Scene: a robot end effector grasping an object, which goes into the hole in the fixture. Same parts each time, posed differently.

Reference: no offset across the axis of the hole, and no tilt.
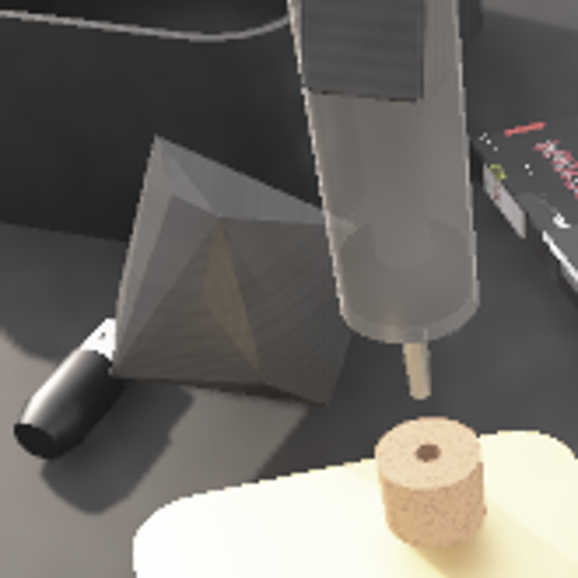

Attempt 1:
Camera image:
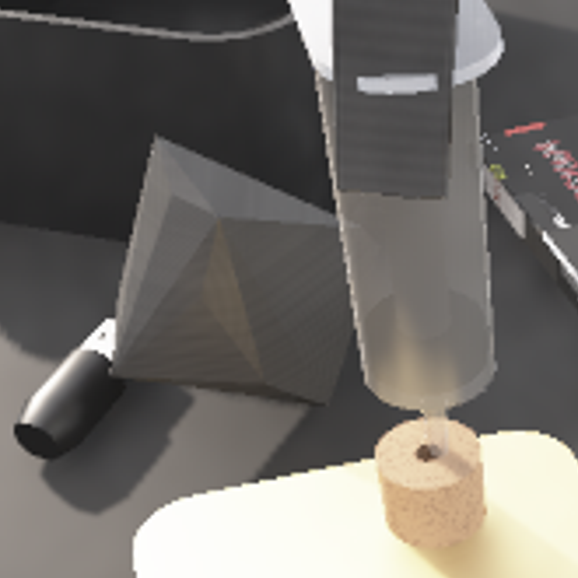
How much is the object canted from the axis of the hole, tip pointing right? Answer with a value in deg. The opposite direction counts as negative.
0

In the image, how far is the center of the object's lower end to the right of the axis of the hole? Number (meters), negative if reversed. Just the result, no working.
0.0017
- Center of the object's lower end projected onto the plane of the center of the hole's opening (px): [439, 451]
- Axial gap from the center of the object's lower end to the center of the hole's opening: 0.0002 m

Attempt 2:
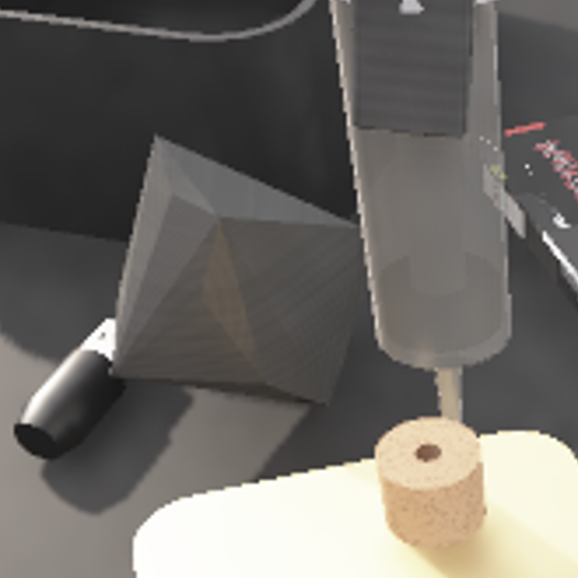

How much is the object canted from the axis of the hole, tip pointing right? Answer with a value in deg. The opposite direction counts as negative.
0

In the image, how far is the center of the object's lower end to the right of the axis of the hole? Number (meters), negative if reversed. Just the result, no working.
0.0042
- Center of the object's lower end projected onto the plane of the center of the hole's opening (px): [455, 450]
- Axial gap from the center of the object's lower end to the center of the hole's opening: 0.0060 m

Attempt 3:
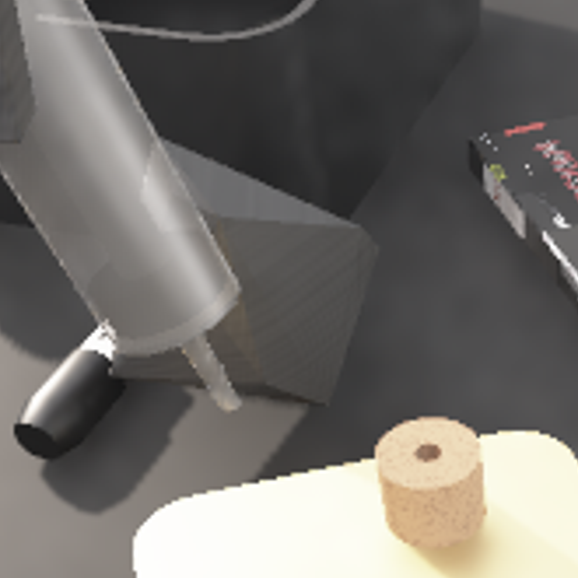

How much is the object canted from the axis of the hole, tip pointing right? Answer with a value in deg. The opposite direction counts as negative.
15

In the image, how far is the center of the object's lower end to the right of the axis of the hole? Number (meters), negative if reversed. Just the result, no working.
-0.0277
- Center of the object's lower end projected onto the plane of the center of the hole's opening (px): [246, 463]
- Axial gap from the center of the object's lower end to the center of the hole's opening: 0.0114 m

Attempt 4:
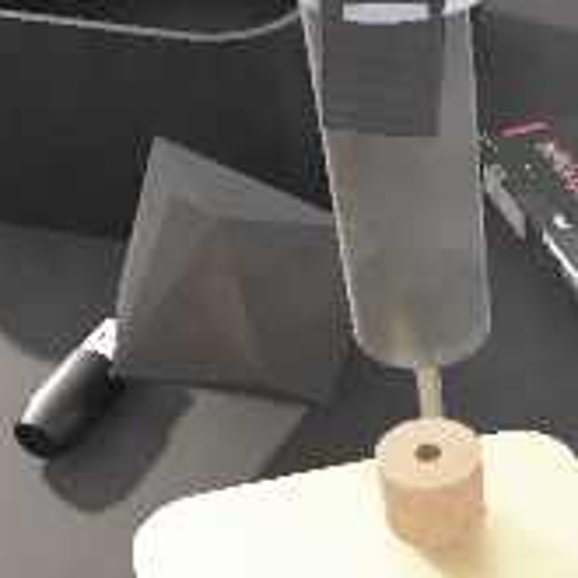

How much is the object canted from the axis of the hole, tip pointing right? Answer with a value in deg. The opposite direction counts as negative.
0

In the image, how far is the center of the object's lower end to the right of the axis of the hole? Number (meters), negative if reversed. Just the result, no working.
0.0013
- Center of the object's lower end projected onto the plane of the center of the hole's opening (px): [437, 453]
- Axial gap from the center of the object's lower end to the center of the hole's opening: 0.0078 m
